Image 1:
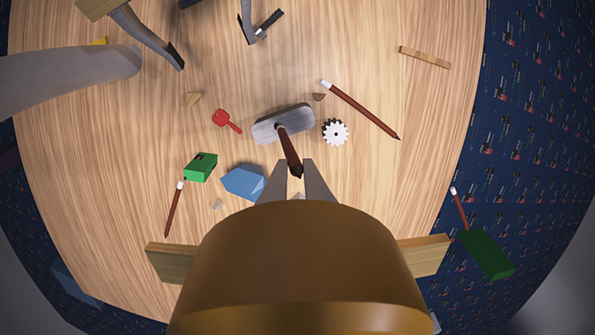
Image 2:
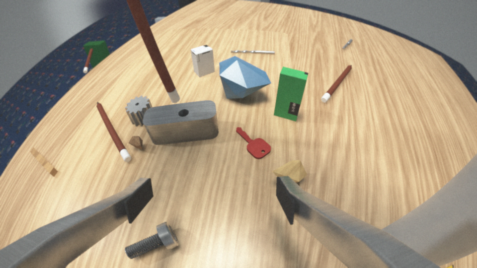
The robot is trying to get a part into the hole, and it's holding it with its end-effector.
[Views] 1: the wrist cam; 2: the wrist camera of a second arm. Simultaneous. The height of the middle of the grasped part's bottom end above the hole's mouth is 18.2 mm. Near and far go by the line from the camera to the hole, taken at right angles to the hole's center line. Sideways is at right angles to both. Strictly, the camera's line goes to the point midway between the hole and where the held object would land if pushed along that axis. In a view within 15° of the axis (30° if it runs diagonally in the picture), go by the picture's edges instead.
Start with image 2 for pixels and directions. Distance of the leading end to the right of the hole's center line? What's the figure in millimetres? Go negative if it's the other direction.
-4
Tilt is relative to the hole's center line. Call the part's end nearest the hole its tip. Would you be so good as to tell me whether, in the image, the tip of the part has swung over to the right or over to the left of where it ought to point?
It has swung 8° over to the right.
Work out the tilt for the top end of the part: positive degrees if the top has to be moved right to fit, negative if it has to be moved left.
+8°
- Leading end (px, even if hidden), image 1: [280, 128]
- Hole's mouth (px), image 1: [278, 126]
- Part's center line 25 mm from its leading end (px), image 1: [282, 133]
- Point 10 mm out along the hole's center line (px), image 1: [277, 128]
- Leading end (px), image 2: [176, 100]
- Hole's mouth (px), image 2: [183, 112]
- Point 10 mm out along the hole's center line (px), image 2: [181, 105]
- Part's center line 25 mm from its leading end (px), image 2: [167, 80]
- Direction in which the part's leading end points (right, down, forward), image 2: [0.14, 0.61, 0.78]
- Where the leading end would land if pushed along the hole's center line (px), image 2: [179, 113]
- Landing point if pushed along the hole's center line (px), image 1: [281, 124]
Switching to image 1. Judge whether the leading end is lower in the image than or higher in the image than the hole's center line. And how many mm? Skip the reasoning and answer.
Higher, 2 mm
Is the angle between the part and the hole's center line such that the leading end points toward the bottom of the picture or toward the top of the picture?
Down
